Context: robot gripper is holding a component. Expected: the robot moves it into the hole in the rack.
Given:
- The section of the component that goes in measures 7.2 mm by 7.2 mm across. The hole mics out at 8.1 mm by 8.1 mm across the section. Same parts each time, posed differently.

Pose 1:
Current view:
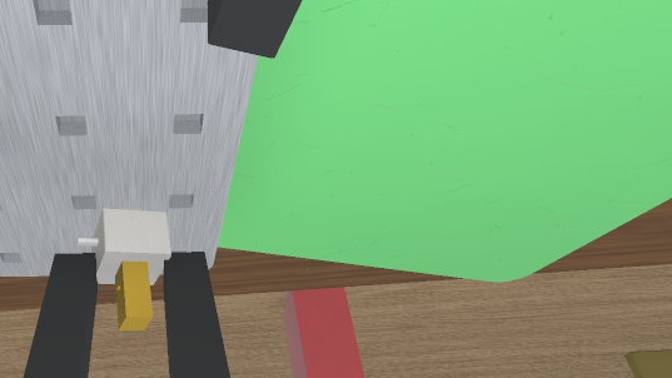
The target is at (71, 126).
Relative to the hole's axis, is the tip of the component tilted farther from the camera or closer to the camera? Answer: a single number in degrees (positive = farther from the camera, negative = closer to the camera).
-1
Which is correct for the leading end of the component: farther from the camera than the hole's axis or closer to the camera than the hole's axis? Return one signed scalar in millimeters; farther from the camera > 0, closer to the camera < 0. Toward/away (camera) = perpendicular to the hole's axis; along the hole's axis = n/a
+16.7
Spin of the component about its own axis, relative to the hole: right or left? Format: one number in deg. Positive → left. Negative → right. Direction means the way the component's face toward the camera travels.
-14
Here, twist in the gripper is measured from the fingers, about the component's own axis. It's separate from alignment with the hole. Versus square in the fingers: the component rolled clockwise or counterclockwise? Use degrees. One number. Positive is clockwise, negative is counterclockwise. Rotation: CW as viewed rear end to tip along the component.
+14

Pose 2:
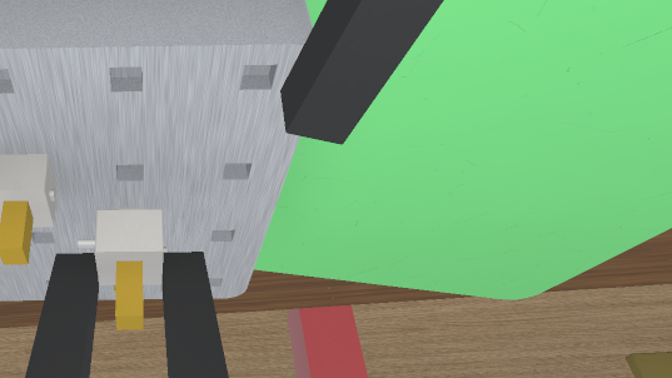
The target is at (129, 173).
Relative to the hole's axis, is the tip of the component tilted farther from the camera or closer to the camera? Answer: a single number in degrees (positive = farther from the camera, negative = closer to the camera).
0
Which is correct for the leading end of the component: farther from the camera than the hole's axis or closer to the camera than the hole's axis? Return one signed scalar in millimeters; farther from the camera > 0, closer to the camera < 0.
0.0
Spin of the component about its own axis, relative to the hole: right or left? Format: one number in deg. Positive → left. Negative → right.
0
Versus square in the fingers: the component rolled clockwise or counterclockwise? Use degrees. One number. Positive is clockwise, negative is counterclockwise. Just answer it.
0

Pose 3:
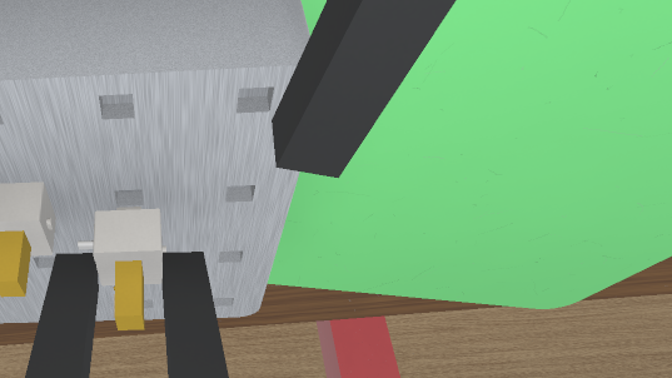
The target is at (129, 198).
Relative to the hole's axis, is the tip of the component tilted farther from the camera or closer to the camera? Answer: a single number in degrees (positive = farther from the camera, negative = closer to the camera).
0
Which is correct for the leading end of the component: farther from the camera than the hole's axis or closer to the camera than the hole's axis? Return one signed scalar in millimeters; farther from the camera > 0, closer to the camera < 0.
0.0
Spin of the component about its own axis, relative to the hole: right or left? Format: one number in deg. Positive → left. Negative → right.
0
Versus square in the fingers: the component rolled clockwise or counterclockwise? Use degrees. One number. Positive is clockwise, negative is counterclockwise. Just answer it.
-3

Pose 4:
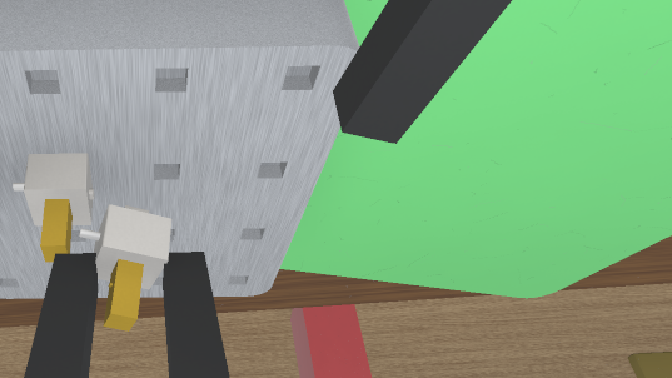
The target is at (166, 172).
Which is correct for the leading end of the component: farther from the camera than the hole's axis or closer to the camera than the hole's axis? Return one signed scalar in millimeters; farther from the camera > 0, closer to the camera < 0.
-2.6
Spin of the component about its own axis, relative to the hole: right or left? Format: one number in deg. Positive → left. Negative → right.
-15
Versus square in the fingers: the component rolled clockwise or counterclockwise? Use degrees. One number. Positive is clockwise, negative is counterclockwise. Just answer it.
+15

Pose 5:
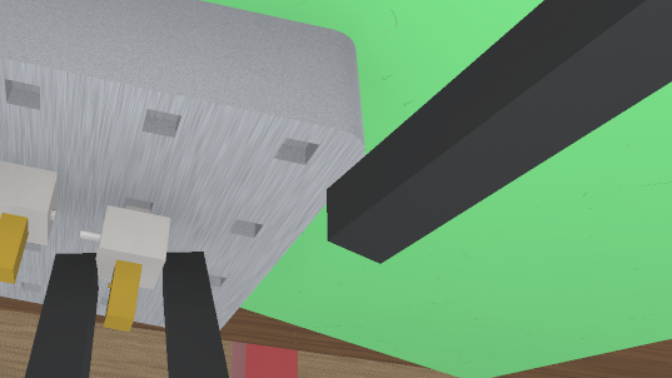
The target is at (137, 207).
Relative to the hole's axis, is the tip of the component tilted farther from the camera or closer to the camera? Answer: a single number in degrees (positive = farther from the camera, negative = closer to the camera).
0
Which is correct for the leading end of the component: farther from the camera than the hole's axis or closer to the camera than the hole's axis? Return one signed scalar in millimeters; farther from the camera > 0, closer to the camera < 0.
+0.1
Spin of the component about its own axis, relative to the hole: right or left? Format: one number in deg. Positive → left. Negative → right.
0
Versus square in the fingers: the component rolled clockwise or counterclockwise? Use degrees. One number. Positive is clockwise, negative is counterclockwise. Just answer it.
+9

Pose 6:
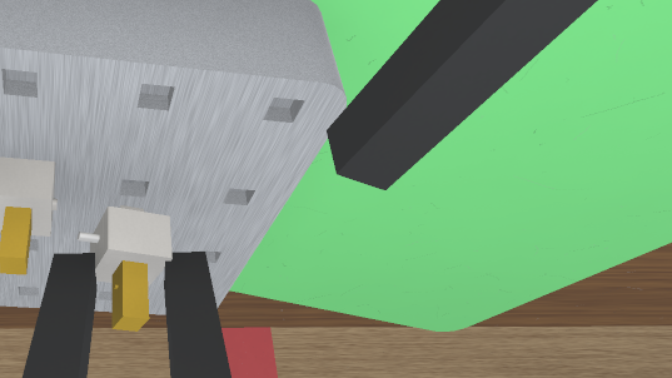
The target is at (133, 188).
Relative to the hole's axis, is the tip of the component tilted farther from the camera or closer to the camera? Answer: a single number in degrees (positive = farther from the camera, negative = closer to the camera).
-2
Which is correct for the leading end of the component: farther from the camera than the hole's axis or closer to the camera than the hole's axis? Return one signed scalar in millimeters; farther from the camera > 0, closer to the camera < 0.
-0.9
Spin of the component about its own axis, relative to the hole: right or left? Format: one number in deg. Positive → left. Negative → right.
-11
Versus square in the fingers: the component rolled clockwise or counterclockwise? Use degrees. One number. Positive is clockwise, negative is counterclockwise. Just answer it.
+20

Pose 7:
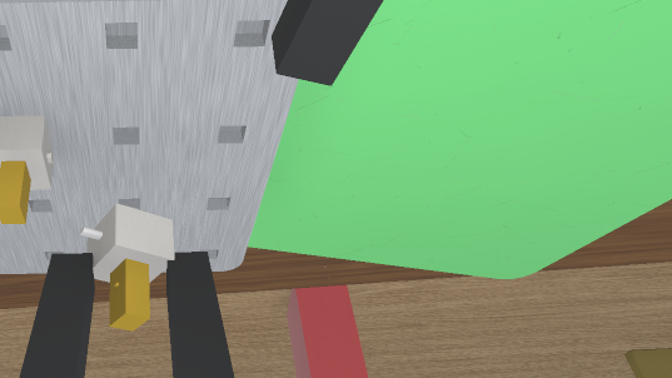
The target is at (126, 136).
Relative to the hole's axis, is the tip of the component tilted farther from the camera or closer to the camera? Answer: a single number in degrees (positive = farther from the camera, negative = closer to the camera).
+1
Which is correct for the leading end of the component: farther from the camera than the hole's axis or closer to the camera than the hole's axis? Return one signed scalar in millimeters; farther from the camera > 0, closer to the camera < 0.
+4.5
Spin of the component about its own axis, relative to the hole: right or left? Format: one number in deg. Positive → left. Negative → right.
-29
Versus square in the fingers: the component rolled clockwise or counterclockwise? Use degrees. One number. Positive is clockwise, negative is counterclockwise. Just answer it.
+29

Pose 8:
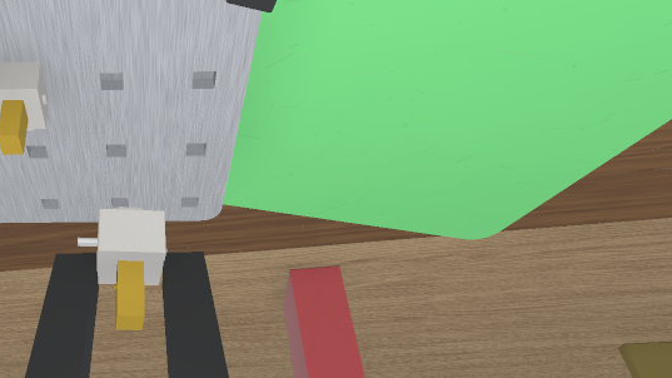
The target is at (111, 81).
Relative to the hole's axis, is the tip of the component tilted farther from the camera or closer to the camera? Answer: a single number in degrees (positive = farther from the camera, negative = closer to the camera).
0
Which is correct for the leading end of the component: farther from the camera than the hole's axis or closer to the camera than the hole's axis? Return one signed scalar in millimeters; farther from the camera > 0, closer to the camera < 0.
-3.9
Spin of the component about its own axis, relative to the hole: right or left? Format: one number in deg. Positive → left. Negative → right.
-5
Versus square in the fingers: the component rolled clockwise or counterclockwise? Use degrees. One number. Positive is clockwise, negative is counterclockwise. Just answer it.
+5
